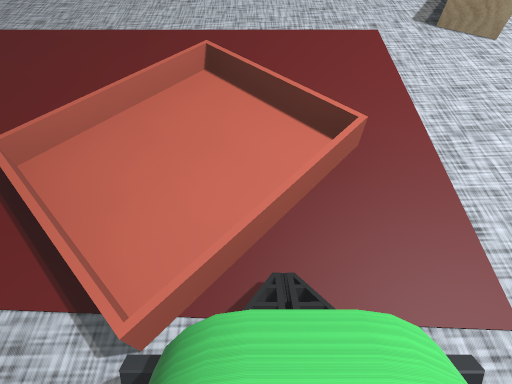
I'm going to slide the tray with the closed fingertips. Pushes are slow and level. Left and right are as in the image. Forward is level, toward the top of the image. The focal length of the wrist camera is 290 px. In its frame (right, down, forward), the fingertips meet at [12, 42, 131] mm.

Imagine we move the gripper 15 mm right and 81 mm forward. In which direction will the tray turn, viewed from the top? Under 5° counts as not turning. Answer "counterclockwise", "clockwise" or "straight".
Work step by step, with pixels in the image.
The push goes from [283, 284] to [299, 155].
In the image, it goes mostly up.
The center of mass is at [186, 150].
The push's line passes right of the center of mass.
Pushing up, right of the center of mass, turns it counterclockwise.
Answer: counterclockwise

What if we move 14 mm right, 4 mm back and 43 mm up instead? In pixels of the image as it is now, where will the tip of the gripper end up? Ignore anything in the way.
[336, 248]
